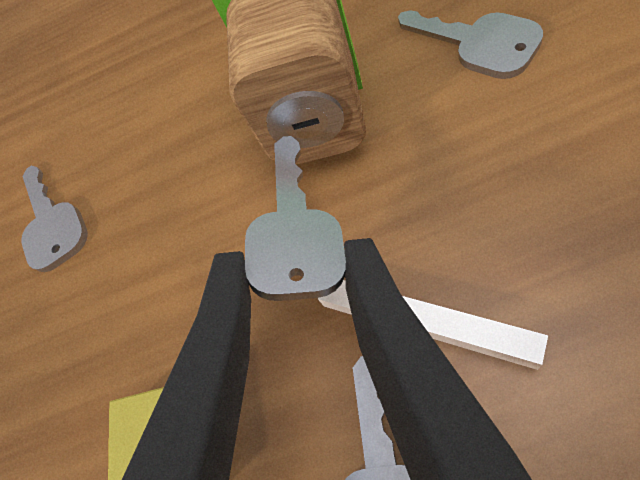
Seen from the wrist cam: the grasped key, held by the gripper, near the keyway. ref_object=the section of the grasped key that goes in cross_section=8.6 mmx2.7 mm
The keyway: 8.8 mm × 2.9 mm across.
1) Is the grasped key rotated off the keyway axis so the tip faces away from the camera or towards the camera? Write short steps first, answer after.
Tip at (287, 139)
50 mm back along its center line: (296, 270)
If it were straight, that would be at (302, 282)
The difference has a component of 10.1 px towards the camera
At about 1.41 px/mm, that's 10.1 / 1.41 = 7.2 mm
Its back end leans asin(7.2 / 50) = 8° that way, so its tip points away from the camera
Final answer: Away
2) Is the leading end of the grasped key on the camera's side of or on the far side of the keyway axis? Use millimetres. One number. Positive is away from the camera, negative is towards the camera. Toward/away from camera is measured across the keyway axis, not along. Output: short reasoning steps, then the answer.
Tip at (287, 139), keyway at (305, 123)
Gap along the axis ≈ 3.1 mm
Pushed straight in, it lands at (286, 131)
Its miss has a component of 5.9 px away from the camera
Scale that way ≈ 2.02 px/mm
Offset = 5.9 / 2.02 = 2.9 mm
Final answer: 2.9
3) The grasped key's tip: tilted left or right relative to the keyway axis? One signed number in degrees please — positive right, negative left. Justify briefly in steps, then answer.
Tip at (287, 139)
50 mm back along its center line: (296, 270)
If it were straight, that would be at (302, 282)
The difference has a component of 4.6 px left
At about 3.68 px/mm, that's 4.6 / 3.68 = 1.2 mm
Its back end leans asin(1.2 / 50) = 1° that way, so its tip points right
Final answer: 1
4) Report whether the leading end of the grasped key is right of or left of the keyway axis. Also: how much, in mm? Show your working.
Tip at (287, 139), keyway at (305, 123)
Gap along the axis ≈ 3.1 mm
Pushed straight in, it lands at (286, 131)
Its miss has a component of 19.7 px left
Scale that way ≈ 3.08 px/mm
Offset = 19.7 / 3.08 = 6.4 mm
Final answer: 6.4 mm left
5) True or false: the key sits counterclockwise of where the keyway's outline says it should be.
False.
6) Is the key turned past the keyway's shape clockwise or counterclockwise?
clockwise
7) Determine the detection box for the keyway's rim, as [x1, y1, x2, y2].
[291, 117, 320, 130]
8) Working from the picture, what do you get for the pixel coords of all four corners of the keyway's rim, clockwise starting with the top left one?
(291, 124), (317, 117), (320, 123), (294, 130)
